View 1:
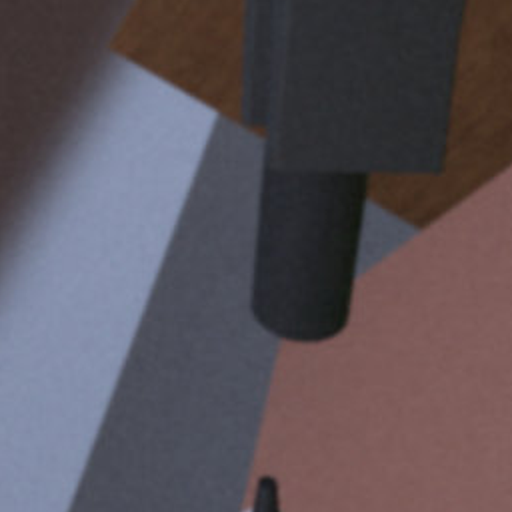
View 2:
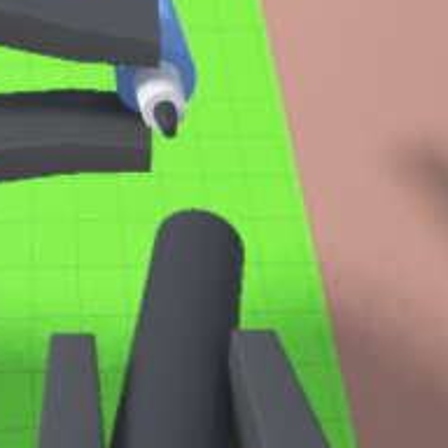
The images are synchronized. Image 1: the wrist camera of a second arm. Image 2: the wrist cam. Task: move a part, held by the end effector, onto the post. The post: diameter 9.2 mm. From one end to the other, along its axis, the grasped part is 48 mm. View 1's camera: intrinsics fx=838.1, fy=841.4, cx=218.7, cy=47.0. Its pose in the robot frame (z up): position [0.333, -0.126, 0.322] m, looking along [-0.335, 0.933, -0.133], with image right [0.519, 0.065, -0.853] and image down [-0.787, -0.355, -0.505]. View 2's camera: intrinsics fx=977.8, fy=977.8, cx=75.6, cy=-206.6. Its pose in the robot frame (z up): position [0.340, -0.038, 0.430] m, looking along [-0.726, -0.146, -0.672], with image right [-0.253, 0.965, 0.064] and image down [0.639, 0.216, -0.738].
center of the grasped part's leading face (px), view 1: (299, 309)
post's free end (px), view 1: (267, 481)
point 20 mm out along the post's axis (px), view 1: (275, 350)
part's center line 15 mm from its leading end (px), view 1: (309, 220)
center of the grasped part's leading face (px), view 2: (199, 247)
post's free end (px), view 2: (170, 132)
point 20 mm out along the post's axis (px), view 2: (188, 205)
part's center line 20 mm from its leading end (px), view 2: (184, 344)
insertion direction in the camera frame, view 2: [-0.06, -0.24, 0.97]
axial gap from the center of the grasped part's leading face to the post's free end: 26 mm
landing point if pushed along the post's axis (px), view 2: (173, 148)
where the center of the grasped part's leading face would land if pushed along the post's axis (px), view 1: (289, 477)

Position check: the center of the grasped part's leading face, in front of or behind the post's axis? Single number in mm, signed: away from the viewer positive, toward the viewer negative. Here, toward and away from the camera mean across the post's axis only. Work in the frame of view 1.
+2

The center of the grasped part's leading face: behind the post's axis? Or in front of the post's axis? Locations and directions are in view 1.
behind

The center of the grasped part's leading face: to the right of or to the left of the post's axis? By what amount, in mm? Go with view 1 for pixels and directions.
3 mm right

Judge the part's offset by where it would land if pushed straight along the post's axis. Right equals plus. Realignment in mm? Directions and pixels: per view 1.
-3 mm

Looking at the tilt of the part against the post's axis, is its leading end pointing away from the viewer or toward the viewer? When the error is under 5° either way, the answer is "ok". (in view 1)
away

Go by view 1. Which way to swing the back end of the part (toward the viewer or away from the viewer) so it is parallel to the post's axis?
away
